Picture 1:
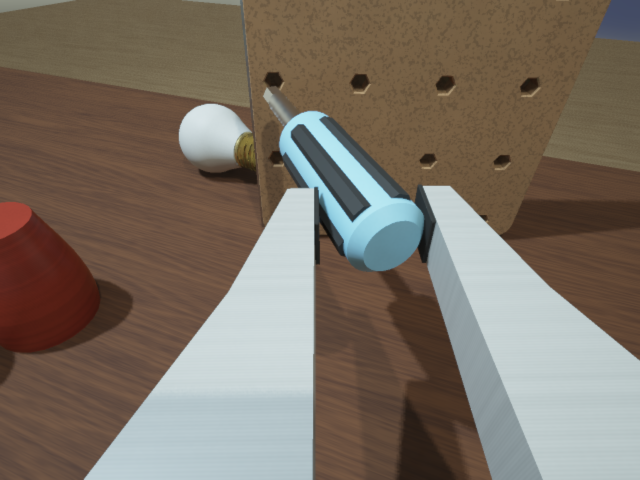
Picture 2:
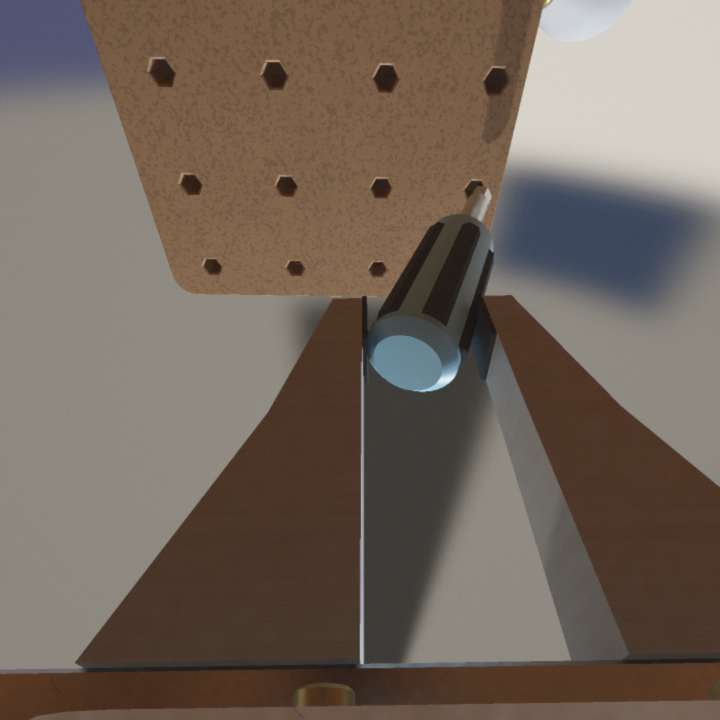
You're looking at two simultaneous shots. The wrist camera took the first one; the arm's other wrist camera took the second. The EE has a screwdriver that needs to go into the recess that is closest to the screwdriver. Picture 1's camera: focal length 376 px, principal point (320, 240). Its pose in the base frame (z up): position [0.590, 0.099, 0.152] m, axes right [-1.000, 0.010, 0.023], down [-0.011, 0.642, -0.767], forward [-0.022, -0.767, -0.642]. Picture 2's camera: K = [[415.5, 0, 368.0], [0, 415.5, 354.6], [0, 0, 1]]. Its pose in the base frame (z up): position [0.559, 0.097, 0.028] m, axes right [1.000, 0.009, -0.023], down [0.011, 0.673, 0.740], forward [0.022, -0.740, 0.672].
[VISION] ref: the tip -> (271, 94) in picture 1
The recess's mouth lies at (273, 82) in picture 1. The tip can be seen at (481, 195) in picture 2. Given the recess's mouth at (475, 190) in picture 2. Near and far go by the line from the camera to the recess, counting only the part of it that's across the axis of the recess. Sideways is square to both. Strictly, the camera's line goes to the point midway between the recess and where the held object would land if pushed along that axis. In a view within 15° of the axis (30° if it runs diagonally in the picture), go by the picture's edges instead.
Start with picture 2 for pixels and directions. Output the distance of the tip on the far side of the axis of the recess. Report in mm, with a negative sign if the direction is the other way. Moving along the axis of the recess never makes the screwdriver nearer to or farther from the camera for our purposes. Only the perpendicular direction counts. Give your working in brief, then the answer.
Picture 2: tip at (481, 195), recess at (475, 190)
Picture 1: tip at (271, 94), recess at (273, 82)
Let g be the gap along the axis, d the offset away from picture 2's camera, and s the offset to the right in picture 2
s ≈ 1.1 mm
In picture 2 it looks 3.0 mm out along the axis: 0.42 g + 0.91 d - 0.01 s = 3.0
In picture 1 it looks 5.2 mm out along the axis: 0.31 g - 0.55 d + 0.78 s = 5.2
Solving: g = 10.9 mm, d = -1.7 mm
Answer: -1.7

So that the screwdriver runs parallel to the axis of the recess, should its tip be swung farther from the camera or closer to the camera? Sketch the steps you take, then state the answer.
Tip at (481, 195)
50 mm back along its center line: (457, 248)
If it were straight, that would be at (514, 255)
The difference has a component of 29.1 px closer to the camera
At about 2.65 px/mm, that's 29.1 / 2.65 = 11.0 mm
Its tail end leans asin(11.0 / 50) = 13° that way, so its tip points farther from the camera
Answer: Closer

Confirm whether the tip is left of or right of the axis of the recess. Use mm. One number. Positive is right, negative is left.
1.1

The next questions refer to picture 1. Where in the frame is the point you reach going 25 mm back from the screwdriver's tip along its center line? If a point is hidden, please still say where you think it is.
(288, 115)

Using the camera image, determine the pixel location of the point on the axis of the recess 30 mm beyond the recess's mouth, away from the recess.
(267, 105)

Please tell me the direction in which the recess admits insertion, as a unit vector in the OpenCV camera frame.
[-0.01, -0.64, 0.77]

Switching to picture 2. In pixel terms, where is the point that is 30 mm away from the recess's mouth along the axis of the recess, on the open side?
(491, 220)

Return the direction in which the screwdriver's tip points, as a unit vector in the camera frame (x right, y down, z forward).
[0.34, -0.62, 0.71]

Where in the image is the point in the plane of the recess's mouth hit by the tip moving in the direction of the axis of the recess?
(475, 185)

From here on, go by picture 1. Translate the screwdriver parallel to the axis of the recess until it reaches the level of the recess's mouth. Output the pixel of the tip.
(273, 86)
